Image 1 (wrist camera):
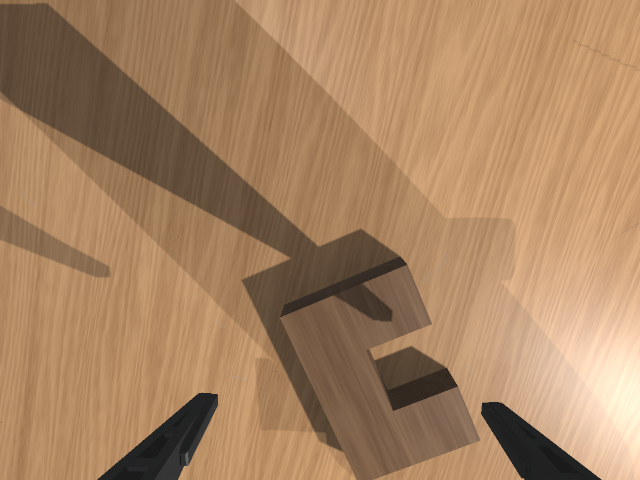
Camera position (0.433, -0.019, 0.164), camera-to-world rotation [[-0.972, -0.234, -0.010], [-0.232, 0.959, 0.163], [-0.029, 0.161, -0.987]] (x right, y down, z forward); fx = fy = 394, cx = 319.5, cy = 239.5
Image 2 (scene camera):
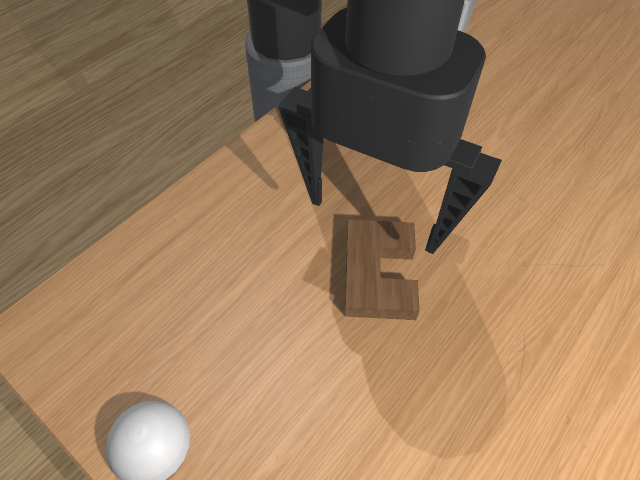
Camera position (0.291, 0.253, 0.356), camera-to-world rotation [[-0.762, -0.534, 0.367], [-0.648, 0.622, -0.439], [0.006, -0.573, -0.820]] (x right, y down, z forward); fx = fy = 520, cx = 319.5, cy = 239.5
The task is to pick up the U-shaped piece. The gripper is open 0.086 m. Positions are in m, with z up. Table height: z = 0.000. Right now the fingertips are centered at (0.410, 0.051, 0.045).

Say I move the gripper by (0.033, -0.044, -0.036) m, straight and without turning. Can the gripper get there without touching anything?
Yes.

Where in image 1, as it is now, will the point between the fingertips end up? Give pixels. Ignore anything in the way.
(292, 234)

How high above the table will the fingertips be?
0.009 m
